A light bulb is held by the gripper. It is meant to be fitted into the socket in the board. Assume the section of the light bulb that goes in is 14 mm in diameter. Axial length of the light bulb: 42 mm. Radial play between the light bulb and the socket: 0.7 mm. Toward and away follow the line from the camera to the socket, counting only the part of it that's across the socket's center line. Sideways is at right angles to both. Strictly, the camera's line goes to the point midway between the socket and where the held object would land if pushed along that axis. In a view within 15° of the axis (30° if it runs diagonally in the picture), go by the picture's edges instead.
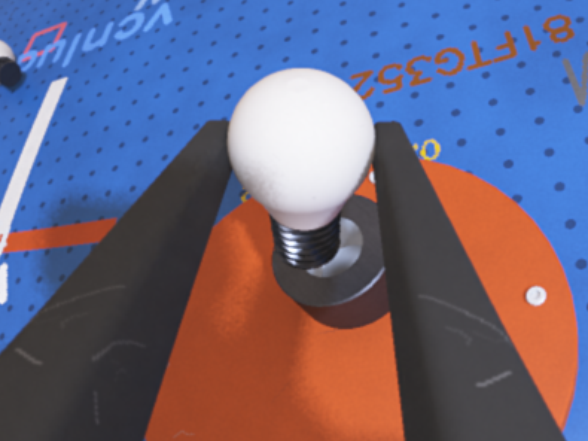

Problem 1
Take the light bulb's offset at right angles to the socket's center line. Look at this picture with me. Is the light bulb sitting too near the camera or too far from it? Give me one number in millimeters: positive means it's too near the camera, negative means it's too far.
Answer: +5 mm
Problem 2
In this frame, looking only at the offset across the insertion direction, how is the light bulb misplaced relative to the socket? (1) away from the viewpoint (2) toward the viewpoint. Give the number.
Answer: 2
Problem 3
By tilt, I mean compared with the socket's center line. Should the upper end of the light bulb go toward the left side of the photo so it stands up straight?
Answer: Yes
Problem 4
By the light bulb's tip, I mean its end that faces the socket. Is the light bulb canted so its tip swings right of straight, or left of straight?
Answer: Left
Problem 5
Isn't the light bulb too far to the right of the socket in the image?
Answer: No
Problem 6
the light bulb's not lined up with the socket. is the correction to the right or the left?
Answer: to the right
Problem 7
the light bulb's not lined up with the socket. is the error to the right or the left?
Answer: to the left
